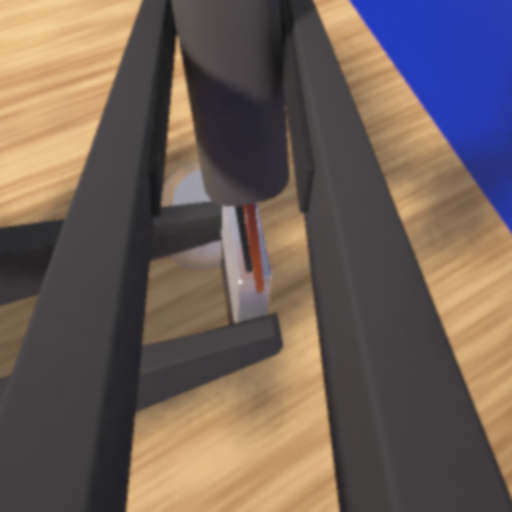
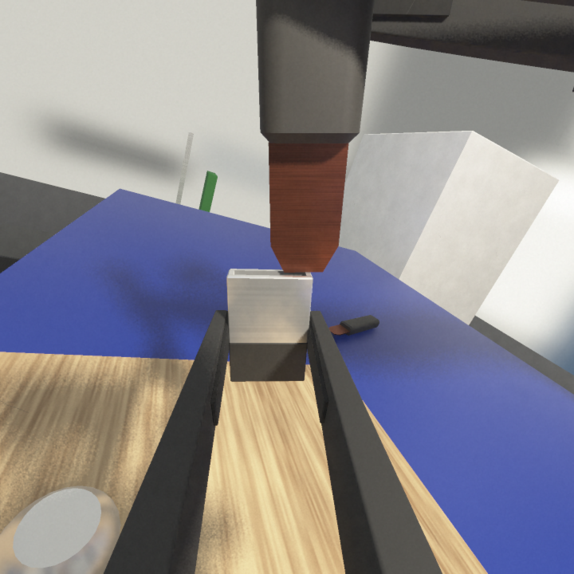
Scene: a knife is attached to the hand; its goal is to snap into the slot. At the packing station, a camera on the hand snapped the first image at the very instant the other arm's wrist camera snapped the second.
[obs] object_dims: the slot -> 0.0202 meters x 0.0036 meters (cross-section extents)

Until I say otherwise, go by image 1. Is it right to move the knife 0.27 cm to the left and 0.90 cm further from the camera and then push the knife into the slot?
No. Tilt the knife's back end 6.6° to the right, pivoting on its tip. Turn it 2.2° anticlockwise, as seen from its back end. Then make that move, and guide it straight in.
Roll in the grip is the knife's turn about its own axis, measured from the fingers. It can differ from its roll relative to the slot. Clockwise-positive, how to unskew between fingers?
+5.3°
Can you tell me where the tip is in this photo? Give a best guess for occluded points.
x=255, y=266
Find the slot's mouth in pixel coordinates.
x=246, y=225
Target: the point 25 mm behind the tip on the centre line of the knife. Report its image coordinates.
x=246, y=186
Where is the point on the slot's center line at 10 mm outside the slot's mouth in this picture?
x=247, y=197
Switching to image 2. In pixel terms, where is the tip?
x=303, y=271
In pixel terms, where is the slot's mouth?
x=270, y=273
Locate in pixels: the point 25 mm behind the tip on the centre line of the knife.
x=307, y=178
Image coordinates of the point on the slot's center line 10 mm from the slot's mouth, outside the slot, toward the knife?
x=271, y=237
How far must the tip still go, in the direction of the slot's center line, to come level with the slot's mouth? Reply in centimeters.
0.04 cm
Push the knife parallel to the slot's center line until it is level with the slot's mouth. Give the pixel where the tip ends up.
x=303, y=273
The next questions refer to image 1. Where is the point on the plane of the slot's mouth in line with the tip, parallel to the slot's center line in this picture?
x=255, y=268
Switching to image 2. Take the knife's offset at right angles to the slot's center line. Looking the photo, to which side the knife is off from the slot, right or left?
Right
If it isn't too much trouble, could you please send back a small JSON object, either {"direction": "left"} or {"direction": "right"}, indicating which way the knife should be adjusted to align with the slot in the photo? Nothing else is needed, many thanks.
{"direction": "left"}
